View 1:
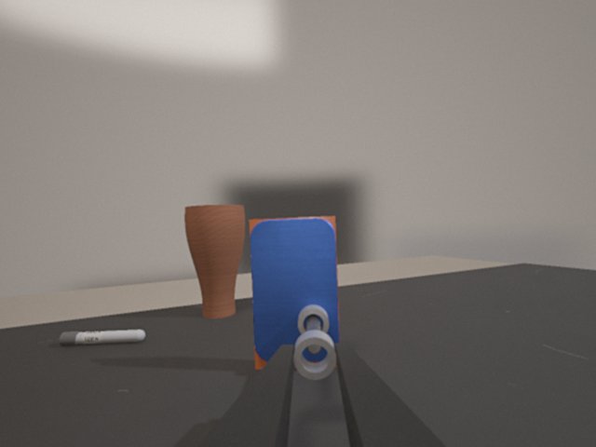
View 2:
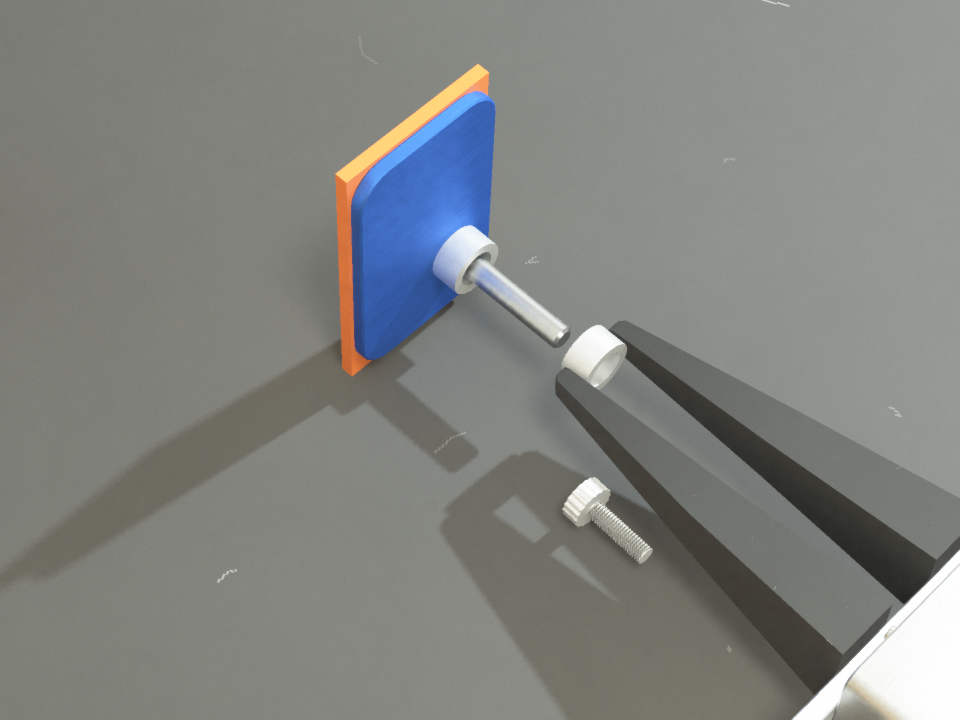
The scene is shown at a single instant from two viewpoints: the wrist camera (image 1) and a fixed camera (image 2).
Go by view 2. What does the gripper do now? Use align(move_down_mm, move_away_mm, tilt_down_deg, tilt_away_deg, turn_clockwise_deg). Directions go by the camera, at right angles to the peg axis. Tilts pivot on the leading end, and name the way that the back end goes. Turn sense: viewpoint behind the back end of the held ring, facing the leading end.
align(0.8, 1.2, 0, 0, 0)
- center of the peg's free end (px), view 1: [314, 347]
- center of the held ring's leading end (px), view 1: [314, 349]
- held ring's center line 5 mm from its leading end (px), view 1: [314, 354]
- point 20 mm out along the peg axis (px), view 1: [315, 365]
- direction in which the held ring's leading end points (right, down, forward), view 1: [0.04, 0.00, 1.00]
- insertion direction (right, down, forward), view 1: [0.04, 0.00, 1.00]
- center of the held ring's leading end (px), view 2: [581, 350]
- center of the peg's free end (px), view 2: [563, 339]
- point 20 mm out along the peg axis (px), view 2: [613, 380]
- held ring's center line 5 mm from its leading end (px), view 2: [593, 360]
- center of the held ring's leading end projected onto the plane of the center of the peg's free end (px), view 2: [564, 336]
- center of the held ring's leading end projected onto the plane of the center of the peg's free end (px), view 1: [314, 344]
